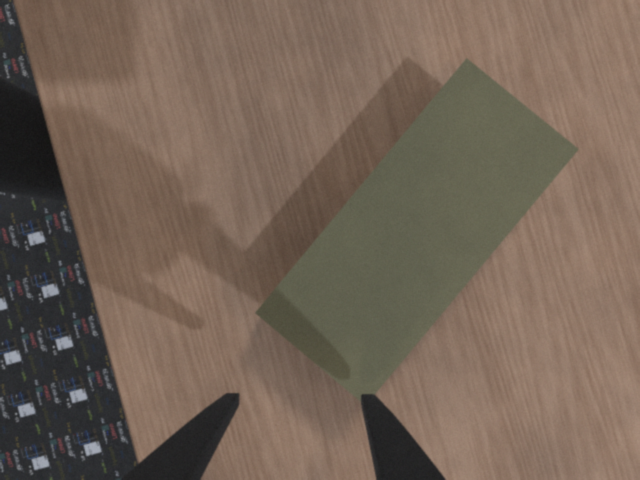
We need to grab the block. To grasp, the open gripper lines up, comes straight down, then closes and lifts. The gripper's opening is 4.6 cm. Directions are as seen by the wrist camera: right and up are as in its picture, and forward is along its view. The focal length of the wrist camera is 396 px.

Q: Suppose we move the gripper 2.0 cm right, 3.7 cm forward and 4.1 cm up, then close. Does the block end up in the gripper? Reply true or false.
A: false

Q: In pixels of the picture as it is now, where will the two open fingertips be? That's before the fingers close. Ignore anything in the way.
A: [296, 280] and [394, 281]

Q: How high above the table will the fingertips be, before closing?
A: 1.0 cm

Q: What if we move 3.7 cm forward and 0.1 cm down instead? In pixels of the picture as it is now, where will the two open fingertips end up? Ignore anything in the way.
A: [255, 370] and [353, 371]

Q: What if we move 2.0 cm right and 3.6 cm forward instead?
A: [298, 368] and [397, 369]
